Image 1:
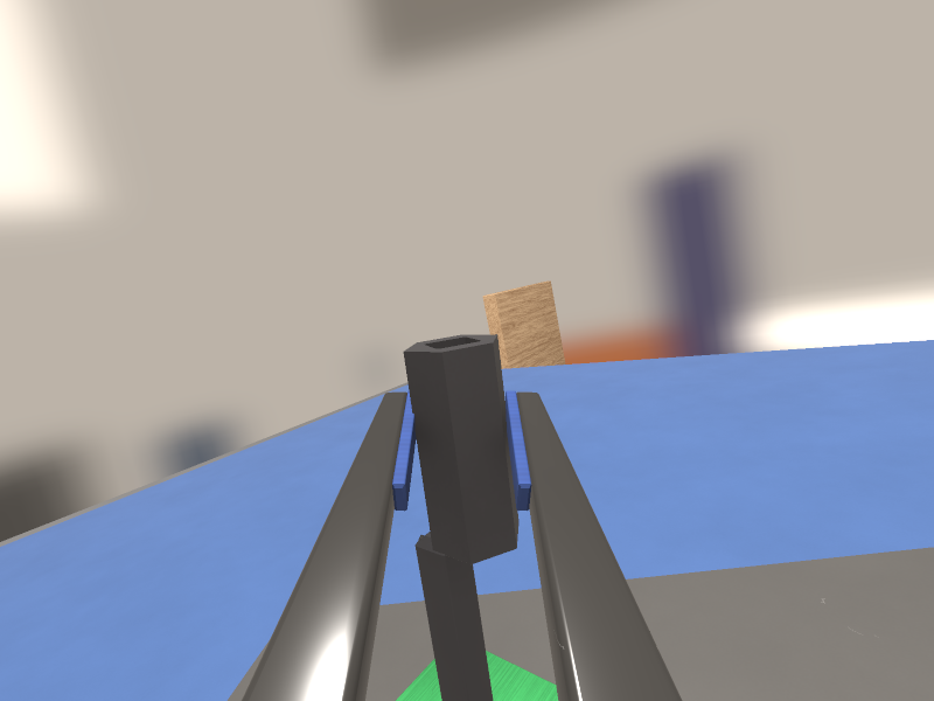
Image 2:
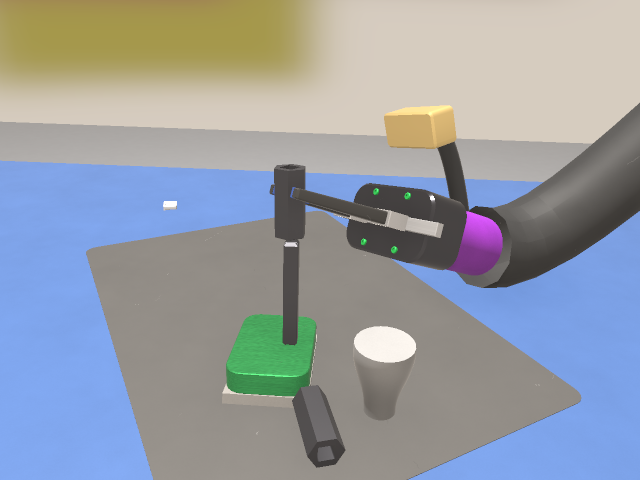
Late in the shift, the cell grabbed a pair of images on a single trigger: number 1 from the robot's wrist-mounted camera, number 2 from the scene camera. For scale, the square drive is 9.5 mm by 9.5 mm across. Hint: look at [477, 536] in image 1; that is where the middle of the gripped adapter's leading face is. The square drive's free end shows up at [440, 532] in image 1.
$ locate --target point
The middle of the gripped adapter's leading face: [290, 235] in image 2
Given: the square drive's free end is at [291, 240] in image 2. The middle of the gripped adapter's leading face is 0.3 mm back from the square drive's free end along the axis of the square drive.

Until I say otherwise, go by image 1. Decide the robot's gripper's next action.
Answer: Twist the gripped adapter 31° counterclockwise, as seen from its rear end. Shift the gripped adapter 8.3 mm left and 5.0 mm away from the camera. Then push it straight on.
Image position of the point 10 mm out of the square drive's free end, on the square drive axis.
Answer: [434, 493]
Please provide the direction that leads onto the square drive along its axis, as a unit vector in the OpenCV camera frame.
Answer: [0.14, 0.97, 0.18]
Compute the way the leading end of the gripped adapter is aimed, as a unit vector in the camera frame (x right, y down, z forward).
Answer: [0.13, 0.98, 0.17]
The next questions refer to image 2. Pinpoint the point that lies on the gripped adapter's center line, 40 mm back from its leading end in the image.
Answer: [290, 175]
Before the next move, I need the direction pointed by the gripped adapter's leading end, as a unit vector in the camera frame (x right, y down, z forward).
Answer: [-0.02, 0.95, 0.32]
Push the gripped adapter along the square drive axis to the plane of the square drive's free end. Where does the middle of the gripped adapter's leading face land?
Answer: [290, 235]
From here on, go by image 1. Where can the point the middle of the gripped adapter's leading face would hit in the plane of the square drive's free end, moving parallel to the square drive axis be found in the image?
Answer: [477, 537]
